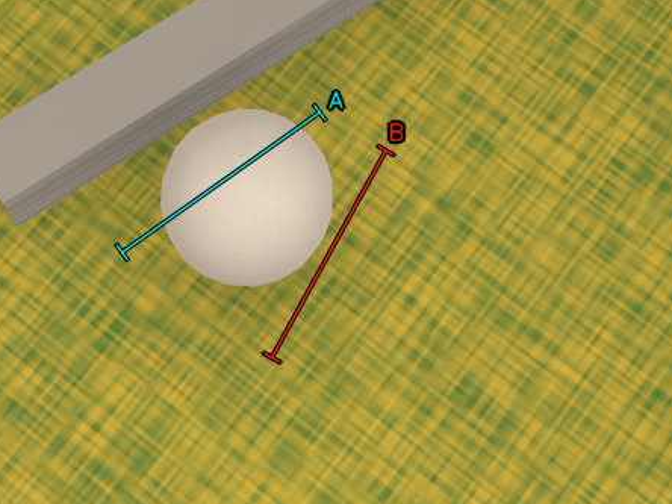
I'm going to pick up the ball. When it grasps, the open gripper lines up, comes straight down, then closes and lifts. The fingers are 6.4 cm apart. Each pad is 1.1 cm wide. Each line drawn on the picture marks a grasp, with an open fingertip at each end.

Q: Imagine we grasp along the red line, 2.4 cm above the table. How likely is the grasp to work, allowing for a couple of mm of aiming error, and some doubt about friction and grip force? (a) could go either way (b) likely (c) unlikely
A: c
